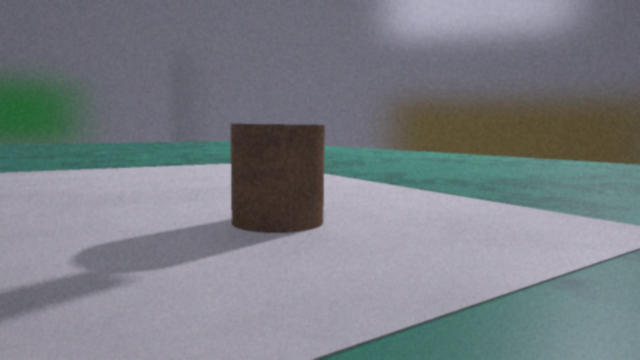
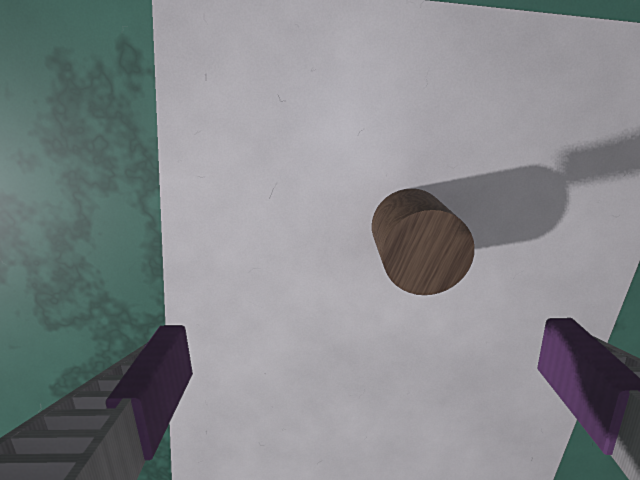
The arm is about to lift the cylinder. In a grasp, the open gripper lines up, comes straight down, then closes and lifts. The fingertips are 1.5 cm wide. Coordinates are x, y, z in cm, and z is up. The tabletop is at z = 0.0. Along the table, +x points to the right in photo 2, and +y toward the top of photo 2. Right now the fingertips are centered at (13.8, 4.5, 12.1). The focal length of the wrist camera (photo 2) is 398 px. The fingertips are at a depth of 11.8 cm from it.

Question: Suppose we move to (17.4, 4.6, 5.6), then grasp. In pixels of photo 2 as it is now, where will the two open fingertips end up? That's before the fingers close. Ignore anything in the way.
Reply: (313, 263) and (545, 258)

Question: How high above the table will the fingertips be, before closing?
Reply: 5.6 cm

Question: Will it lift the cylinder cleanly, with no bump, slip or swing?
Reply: No.

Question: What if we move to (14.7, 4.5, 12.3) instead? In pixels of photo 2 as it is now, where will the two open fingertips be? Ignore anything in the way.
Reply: (215, 354) and (572, 348)

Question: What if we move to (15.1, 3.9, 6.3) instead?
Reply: (261, 283) and (499, 278)
